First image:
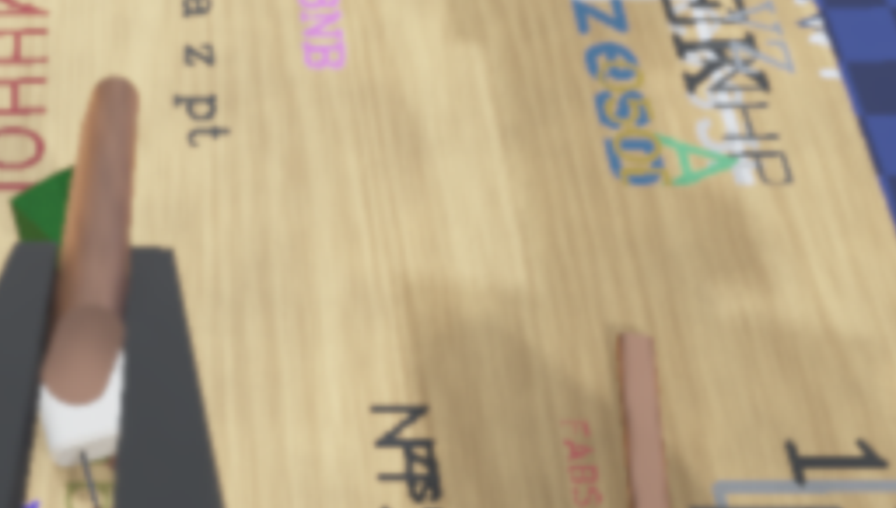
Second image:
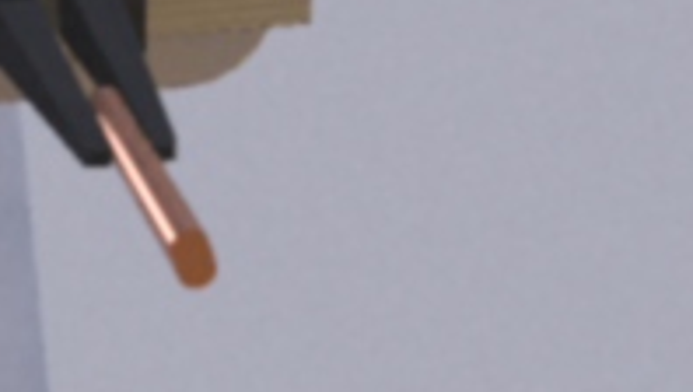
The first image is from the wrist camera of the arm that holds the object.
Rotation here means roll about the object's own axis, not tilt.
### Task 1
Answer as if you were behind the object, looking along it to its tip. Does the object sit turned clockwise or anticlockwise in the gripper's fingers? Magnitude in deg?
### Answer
16° clockwise

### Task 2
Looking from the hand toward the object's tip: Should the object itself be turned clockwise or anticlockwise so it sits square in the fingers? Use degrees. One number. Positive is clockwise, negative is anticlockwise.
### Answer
-16
